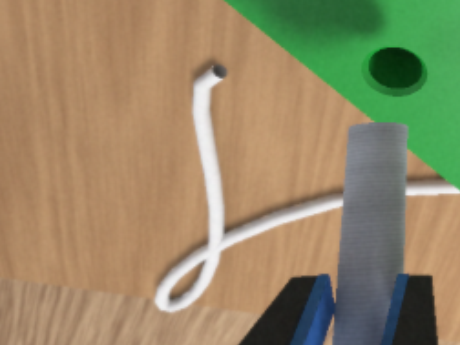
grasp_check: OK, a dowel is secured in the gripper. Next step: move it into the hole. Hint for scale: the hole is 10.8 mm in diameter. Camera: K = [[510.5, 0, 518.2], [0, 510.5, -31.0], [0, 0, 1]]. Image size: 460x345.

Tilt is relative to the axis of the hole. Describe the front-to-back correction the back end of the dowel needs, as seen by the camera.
Leaning toward the camera
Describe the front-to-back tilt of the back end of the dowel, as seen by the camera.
Leaning away from the camera
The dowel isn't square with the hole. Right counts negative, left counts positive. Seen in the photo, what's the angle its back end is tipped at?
-13°
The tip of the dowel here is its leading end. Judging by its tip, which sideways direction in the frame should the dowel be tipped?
Right
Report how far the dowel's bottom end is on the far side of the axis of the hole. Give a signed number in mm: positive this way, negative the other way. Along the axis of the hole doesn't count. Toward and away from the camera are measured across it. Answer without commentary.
-2.8
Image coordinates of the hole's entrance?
(394,72)
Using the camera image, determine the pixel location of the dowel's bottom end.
(378,127)
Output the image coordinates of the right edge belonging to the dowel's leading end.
(407,127)
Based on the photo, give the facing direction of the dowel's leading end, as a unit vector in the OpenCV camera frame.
[-0.07, -0.89, 0.44]
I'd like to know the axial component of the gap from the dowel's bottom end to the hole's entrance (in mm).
16.9
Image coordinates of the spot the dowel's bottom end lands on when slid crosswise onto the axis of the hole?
(376,138)
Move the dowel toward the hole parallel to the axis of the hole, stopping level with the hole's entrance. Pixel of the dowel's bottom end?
(396,61)
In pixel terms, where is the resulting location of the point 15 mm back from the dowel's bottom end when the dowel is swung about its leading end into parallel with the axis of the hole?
(355,208)
